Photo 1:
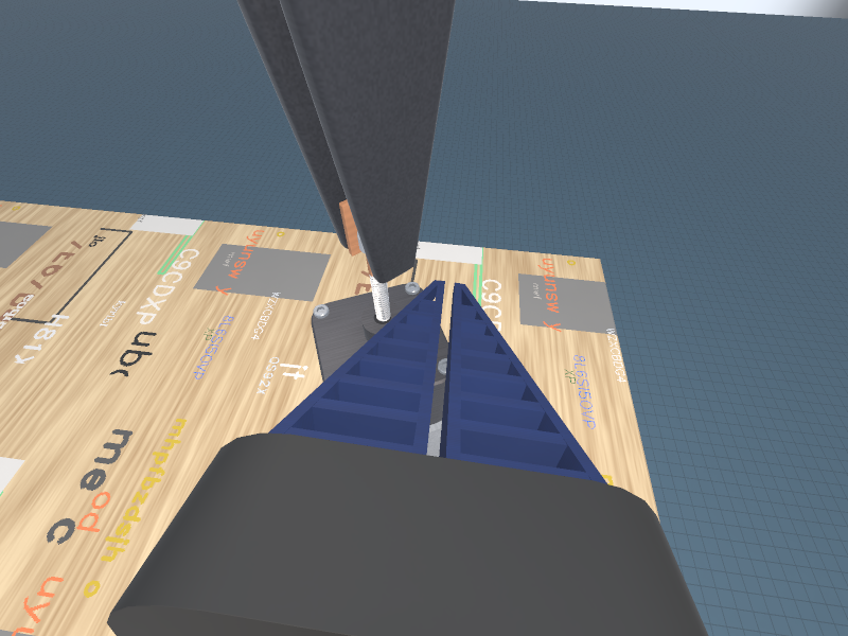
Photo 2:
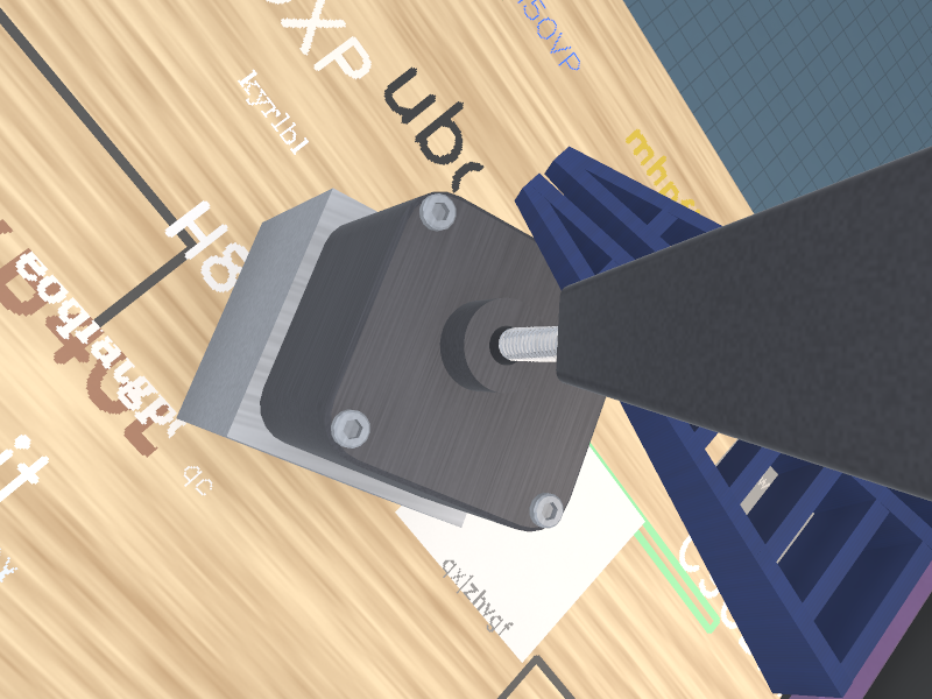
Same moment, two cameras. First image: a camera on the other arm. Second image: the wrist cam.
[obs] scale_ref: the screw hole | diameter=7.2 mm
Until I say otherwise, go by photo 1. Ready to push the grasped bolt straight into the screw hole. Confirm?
Yes. It's lined up and straight, so push it straight in.
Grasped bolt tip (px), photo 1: (383, 316)
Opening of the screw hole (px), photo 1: (382, 317)
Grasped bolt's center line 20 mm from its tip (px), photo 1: (379, 283)
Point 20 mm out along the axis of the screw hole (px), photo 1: (378, 284)
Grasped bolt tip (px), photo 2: (512, 344)
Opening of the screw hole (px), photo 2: (506, 345)
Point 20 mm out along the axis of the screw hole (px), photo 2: (566, 344)
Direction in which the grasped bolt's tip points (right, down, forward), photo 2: [-0.45, 0.00, 0.89]
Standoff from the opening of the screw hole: 1.1 mm
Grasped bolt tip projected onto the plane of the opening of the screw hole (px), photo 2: (509, 344)
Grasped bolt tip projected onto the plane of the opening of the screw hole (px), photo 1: (383, 317)

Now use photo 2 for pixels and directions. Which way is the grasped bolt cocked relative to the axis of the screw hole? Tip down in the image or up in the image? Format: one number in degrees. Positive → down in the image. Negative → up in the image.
0
